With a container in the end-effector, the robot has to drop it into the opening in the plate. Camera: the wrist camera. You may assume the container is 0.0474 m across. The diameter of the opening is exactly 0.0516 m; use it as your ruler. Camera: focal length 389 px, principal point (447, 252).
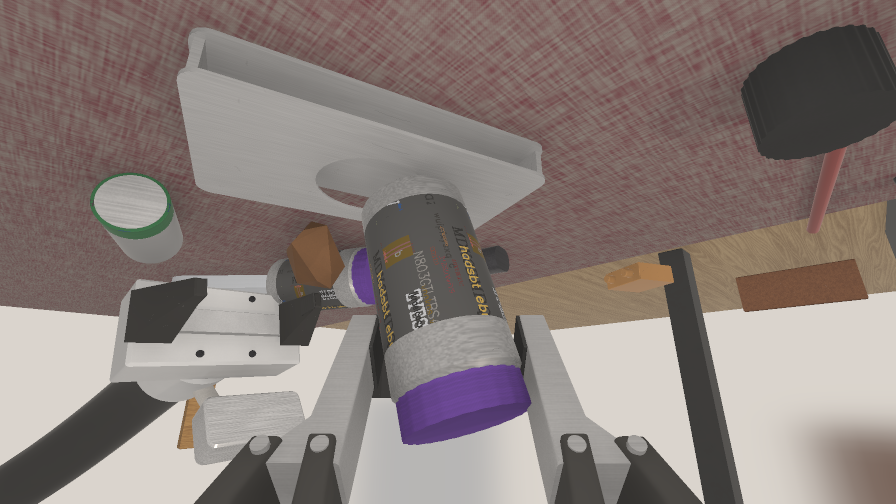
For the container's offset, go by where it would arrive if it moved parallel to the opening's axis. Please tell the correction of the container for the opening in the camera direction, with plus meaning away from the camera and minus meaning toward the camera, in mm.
+4.3 mm
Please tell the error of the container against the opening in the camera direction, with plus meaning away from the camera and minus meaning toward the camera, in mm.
-4.3 mm
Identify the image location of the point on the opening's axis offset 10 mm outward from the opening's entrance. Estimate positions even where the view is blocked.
(370, 208)
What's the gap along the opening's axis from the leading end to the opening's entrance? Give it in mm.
10.9 mm
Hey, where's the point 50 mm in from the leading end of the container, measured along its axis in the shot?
(437, 304)
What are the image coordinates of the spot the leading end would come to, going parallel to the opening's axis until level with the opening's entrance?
(413, 188)
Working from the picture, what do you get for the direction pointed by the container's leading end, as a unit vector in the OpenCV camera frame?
[-0.24, -0.81, 0.53]
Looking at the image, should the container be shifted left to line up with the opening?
Yes
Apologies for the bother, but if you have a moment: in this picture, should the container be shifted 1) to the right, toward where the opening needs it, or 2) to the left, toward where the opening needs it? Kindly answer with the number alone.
2
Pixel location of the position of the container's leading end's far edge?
(411, 237)
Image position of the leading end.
(412, 209)
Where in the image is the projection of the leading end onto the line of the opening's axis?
(370, 210)
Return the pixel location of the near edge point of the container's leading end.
(413, 175)
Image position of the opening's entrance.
(371, 189)
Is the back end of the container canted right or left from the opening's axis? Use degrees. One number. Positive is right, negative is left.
12
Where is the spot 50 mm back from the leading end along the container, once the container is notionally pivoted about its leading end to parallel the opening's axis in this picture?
(409, 316)
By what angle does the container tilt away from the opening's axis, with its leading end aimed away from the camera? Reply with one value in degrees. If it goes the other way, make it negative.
16
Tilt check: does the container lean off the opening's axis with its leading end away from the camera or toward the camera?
Away
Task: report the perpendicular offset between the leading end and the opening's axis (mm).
19.9 mm
